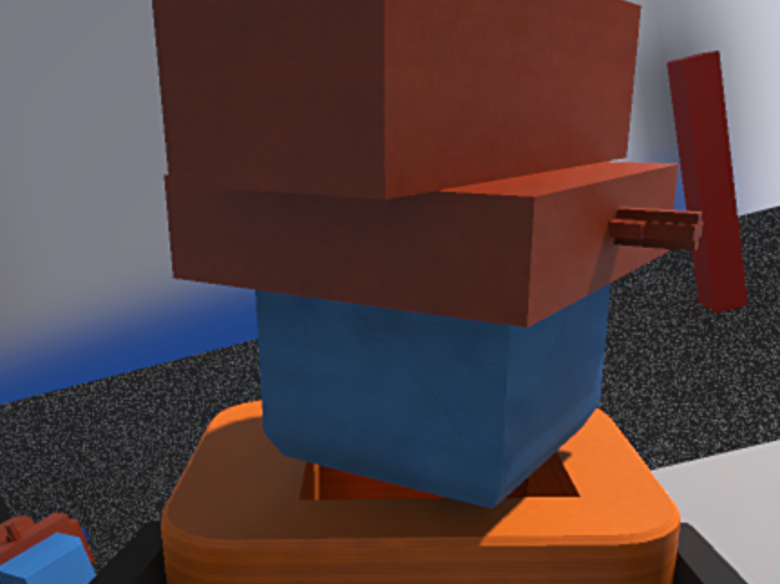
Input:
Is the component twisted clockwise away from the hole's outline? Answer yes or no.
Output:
Yes
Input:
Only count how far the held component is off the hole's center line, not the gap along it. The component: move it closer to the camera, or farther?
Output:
Farther
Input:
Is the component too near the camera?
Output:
Yes
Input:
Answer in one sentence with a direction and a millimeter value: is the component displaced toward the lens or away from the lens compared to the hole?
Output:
It is displaced 5 mm toward the lens.
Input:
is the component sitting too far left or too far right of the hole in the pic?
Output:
too far right
